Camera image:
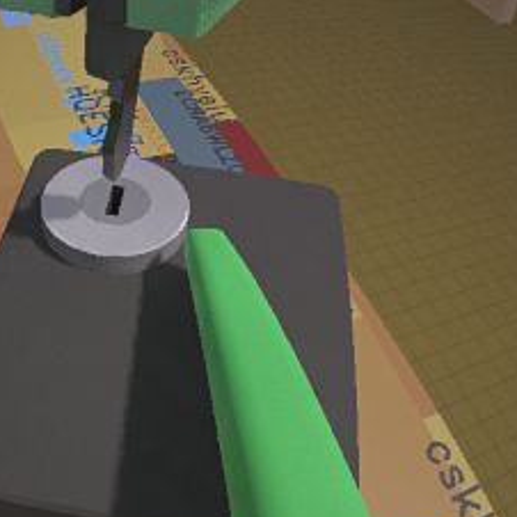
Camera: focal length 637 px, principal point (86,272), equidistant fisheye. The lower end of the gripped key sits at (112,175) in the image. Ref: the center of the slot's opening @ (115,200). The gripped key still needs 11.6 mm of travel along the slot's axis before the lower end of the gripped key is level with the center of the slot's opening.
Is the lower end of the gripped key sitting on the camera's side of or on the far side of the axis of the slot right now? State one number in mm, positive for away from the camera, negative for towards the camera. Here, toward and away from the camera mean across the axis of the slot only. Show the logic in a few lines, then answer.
Tip at (112,175), slot at (115,200)
Gap along the axis ≈ 11.6 mm
Pushed straight in, it lands at (111,219)
Its miss has a component of 19.0 px towards the camera
Scale that way ≈ 3.34 px/mm
Offset = 19.0 / 3.34 = 5.7 mm
So: -5.7
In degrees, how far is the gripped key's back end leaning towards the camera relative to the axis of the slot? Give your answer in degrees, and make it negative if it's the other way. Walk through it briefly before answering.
If it were straight, the gripped key would be seen about 50° from end-on
It's seen about 39° from end-on
Its back end leans 50 - 39 = 11° towards the camera, so its tip points away from the camera
So: 11
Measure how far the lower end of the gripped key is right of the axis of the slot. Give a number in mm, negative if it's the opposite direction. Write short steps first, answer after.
Tip at (112,175), slot at (115,200)
Gap along the axis ≈ 11.6 mm
Pushed straight in, it lands at (111,219)
Its miss has a component of 3.0 px left
Scale that way ≈ 4.89 px/mm
Offset = 3.0 / 4.89 = 0.6 mm
So: -0.6
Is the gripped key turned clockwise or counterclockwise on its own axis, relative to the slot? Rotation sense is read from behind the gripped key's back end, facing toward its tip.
Clockwise
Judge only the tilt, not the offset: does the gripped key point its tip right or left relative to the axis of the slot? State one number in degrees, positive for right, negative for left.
-3
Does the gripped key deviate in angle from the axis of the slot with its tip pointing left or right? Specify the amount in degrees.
Left, 3°
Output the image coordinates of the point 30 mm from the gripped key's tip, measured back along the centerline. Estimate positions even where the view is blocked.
(126,53)
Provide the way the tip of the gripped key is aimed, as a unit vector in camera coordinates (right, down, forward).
[-0.04, 0.50, 0.87]
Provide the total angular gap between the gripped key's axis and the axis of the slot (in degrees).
11°
